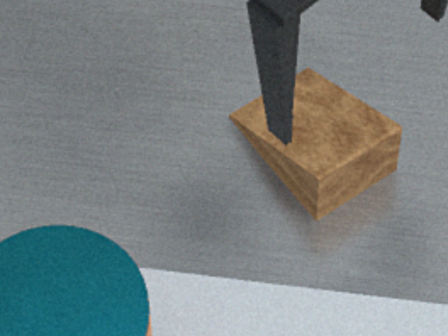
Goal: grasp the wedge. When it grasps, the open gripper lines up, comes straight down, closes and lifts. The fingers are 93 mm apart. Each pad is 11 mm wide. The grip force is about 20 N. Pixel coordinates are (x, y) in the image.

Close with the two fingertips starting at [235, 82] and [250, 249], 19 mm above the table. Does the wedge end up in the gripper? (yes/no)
no
